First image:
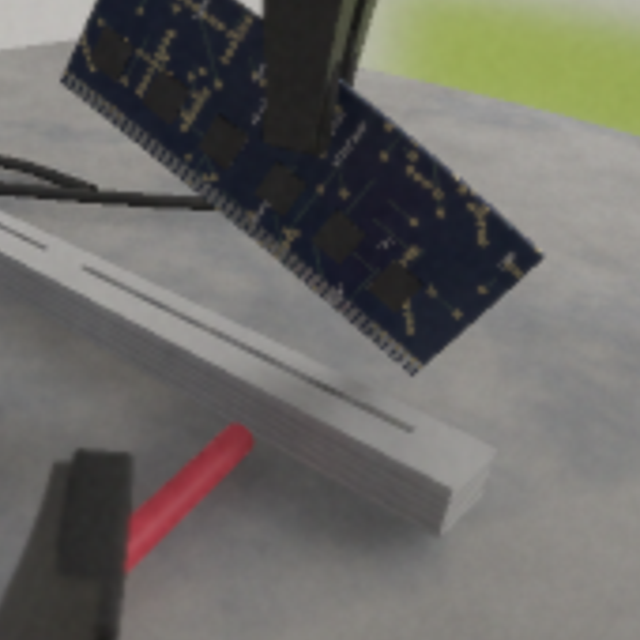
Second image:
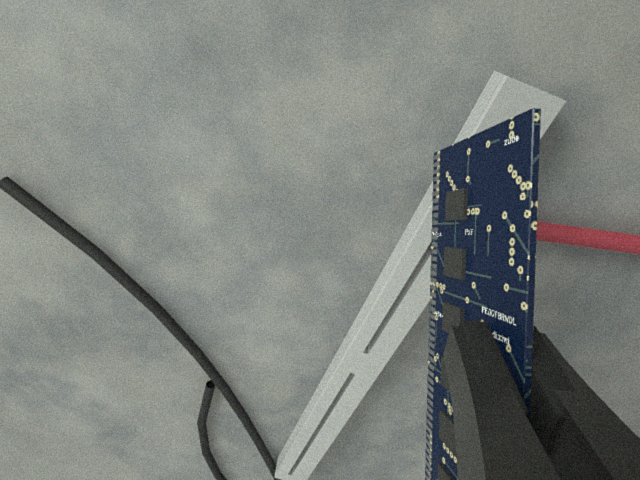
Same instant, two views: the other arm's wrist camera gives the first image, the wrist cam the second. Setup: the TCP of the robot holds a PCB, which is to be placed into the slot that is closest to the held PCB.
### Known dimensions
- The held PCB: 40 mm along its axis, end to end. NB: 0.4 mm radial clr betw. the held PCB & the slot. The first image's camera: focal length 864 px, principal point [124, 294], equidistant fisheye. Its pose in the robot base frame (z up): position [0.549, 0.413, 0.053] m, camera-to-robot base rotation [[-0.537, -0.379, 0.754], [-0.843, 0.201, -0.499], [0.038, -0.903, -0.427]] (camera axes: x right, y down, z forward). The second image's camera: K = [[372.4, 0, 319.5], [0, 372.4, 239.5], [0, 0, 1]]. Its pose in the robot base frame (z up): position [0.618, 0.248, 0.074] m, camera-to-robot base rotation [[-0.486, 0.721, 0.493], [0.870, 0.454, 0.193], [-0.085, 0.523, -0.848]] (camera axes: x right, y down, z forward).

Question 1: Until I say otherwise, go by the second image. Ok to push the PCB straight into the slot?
No. Swing the PCB's tail end 21° left and 25° away from the camera, pivoting on its leading end. Roll it 17° clockwise, as seen from its tail end. Then guide it straight in.
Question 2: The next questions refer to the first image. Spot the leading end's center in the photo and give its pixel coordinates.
[235, 222]
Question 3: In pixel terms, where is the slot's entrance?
[223, 336]
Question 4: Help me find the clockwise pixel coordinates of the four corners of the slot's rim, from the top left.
[81, 269], [88, 266], [408, 424], [402, 429]
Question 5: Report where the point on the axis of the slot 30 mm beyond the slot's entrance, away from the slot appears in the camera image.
[236, 202]
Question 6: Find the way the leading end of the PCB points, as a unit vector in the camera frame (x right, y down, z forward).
[-0.37, 0.57, 0.74]
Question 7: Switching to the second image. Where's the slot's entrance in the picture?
[419, 266]
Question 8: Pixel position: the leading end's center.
[431, 319]
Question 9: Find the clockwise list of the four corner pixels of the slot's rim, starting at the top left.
[492, 142], [499, 145], [369, 351], [364, 350]
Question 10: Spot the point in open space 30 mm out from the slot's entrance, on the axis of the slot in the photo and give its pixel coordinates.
[435, 330]
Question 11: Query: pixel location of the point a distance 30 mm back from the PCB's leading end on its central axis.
[496, 354]
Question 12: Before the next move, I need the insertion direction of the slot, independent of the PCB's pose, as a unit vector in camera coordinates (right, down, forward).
[0.08, -0.52, 0.85]
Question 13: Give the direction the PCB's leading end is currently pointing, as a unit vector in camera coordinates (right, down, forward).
[-0.14, -0.03, 0.99]
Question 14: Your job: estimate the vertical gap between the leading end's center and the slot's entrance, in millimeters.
25.6 mm
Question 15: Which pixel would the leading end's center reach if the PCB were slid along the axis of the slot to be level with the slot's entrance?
[418, 266]
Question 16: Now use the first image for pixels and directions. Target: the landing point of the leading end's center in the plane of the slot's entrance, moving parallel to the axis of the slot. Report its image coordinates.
[224, 336]
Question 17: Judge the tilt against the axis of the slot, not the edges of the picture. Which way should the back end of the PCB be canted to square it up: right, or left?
It should be canted left.
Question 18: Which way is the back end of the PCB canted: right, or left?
It's canted right.
